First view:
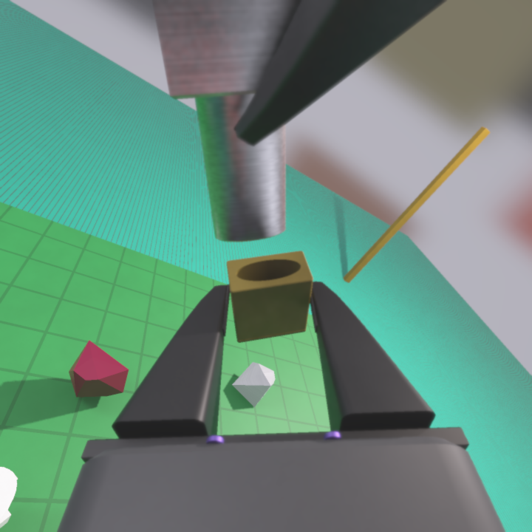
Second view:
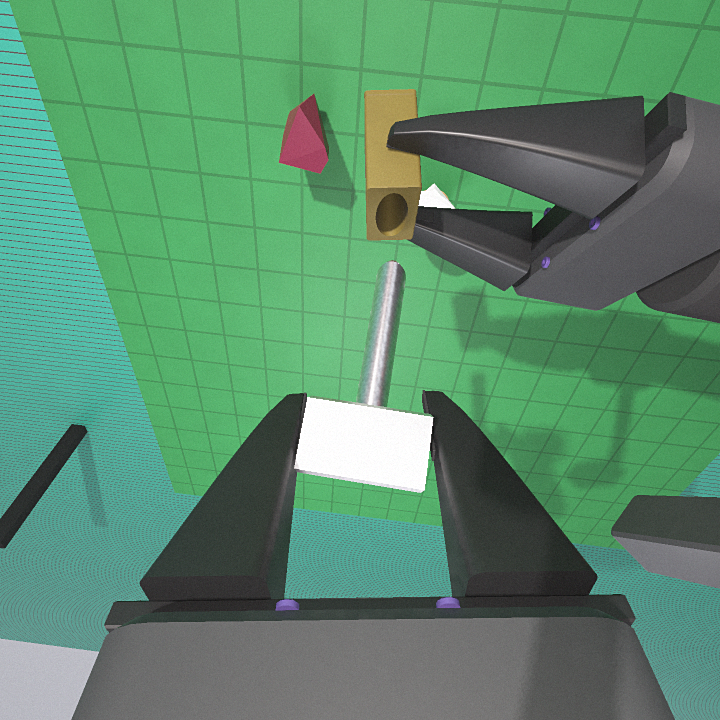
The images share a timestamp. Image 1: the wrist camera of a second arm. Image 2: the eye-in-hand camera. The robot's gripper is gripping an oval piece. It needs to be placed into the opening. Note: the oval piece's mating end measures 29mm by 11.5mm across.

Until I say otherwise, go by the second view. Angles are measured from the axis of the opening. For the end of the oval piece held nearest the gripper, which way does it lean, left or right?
left
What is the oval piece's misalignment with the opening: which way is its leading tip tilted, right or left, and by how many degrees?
Right, 10 degrees
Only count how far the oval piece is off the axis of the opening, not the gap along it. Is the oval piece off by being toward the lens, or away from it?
Away from the lens, 7.3 mm.
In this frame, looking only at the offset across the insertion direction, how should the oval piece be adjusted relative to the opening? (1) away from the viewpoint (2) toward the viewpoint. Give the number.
2
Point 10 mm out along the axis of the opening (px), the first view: (268, 254)
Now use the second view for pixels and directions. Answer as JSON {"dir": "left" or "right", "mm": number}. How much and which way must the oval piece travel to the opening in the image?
{"dir": "right", "mm": 0.9}
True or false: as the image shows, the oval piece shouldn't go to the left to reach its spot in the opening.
True
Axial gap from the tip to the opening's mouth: 21.8 mm
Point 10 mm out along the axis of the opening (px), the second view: (392, 239)
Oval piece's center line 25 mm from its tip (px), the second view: (382, 335)
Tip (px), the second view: (391, 275)
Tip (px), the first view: (250, 235)
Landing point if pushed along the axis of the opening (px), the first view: (252, 271)
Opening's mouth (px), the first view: (268, 269)
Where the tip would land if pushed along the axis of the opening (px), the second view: (389, 226)
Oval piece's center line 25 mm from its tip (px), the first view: (246, 175)
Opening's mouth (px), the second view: (391, 216)
